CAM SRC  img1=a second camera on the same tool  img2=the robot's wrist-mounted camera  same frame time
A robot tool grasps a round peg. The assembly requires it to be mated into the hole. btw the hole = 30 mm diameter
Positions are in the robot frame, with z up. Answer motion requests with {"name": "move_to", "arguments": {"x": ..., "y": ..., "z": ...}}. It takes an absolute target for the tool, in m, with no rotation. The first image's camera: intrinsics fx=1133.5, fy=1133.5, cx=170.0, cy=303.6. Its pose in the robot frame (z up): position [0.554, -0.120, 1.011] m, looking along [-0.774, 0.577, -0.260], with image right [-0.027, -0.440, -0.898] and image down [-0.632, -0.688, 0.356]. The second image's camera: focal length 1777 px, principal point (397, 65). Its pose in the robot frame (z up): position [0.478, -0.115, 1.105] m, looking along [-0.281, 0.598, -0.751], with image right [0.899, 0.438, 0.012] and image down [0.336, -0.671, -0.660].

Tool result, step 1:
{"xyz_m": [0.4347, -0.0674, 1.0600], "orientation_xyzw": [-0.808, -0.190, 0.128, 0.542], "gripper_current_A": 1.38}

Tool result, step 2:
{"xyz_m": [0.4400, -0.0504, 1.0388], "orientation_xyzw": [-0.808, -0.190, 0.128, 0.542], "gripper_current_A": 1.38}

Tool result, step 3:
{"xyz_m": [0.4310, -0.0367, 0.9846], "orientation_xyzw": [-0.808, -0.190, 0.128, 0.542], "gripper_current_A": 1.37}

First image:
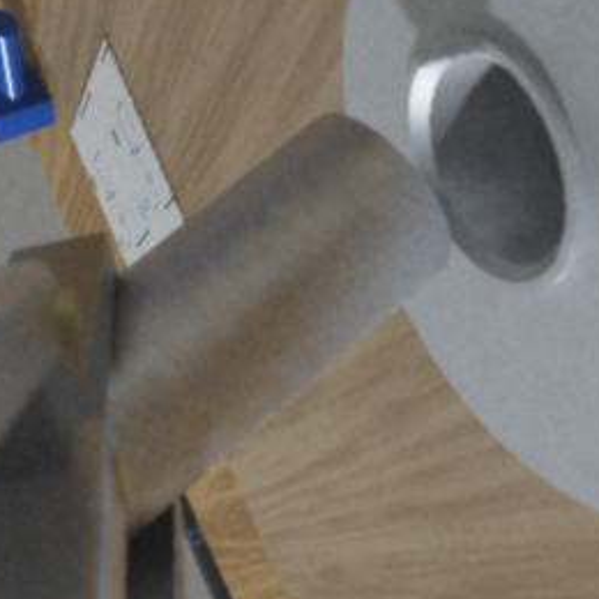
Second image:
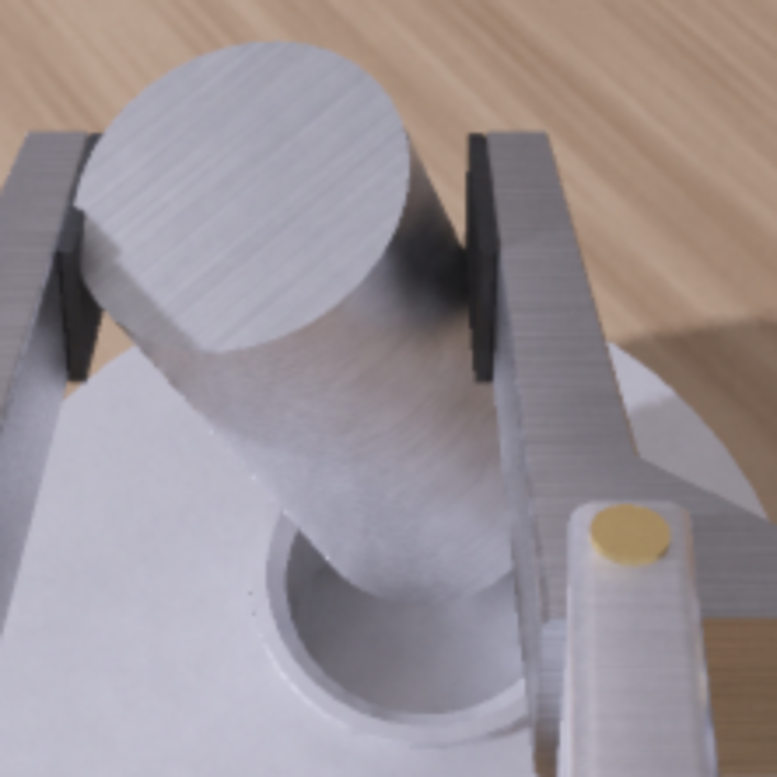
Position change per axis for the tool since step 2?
[-0.0090, 0.0137, -0.0542]
